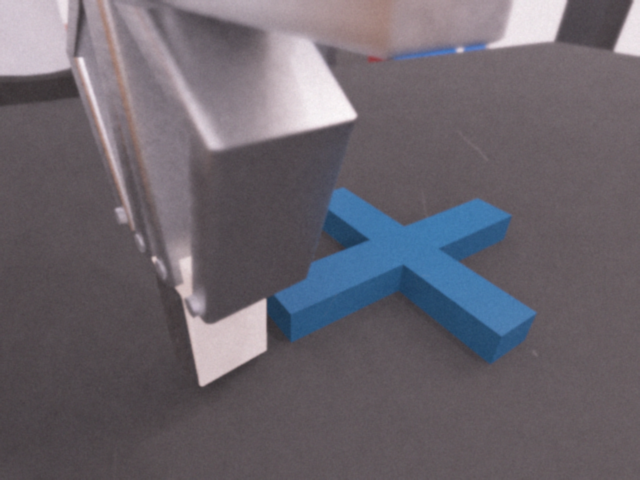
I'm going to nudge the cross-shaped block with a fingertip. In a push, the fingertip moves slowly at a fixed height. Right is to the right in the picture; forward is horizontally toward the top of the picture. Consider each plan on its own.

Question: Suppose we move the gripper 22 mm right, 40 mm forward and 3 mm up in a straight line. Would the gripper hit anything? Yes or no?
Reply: Yes

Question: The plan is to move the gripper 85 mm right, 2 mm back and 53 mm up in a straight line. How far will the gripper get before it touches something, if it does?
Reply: All the way

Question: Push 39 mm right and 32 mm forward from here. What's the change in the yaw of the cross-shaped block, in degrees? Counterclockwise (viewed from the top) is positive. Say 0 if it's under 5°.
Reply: 0

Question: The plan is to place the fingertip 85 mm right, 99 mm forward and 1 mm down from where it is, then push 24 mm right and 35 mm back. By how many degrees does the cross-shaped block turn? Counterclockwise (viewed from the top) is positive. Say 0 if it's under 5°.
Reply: -29

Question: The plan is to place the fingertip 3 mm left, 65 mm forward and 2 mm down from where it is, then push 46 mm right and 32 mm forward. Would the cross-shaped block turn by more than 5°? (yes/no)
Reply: yes

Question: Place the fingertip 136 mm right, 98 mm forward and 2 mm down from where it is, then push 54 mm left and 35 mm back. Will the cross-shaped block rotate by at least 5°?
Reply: No.

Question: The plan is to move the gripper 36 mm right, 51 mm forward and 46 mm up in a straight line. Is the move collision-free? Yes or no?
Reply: Yes
